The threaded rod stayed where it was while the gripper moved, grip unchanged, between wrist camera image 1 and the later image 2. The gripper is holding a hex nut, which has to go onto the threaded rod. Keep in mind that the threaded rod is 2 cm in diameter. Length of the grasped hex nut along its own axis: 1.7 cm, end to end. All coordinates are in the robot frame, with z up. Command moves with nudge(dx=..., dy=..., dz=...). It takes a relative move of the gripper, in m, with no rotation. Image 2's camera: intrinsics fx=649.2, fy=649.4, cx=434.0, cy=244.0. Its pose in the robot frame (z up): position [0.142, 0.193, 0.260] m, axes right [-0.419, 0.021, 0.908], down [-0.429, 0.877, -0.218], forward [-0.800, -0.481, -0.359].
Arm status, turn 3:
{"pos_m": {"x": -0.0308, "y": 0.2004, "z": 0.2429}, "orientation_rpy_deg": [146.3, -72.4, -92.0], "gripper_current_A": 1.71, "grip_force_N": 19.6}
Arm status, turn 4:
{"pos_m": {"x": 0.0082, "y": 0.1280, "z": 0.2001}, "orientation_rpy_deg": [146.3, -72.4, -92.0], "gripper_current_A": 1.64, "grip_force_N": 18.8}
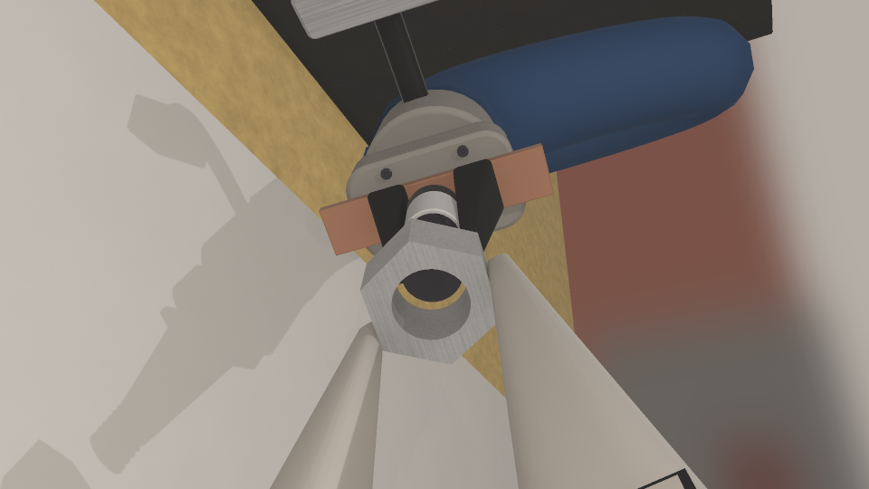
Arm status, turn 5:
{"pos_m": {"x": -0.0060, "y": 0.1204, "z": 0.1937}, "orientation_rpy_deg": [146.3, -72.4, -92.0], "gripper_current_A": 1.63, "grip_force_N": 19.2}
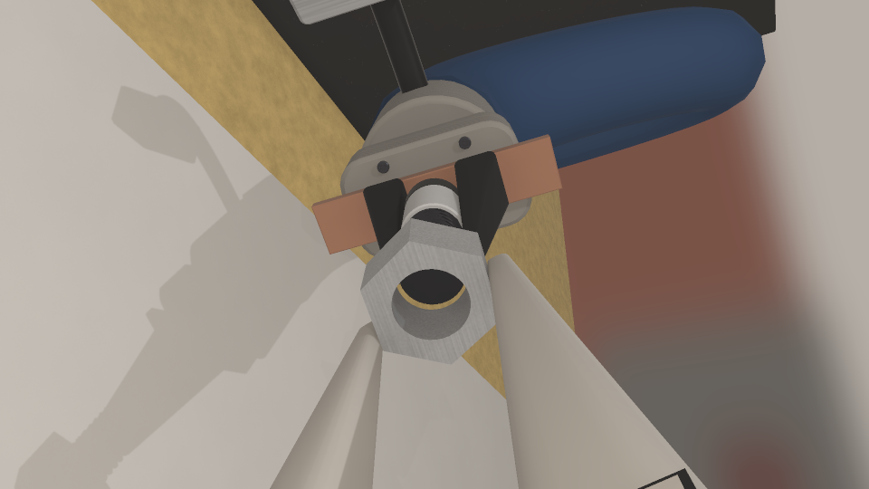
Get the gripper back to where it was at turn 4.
nudge(dx=0.0142, dy=0.0076, dz=0.0064)

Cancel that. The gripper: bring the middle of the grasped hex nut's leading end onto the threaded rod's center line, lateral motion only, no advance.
nudge(dx=0.0000, dy=0.0000, dz=0.0001)

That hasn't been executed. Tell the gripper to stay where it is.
nudge(dx=0.0000, dy=0.0000, dz=0.0000)
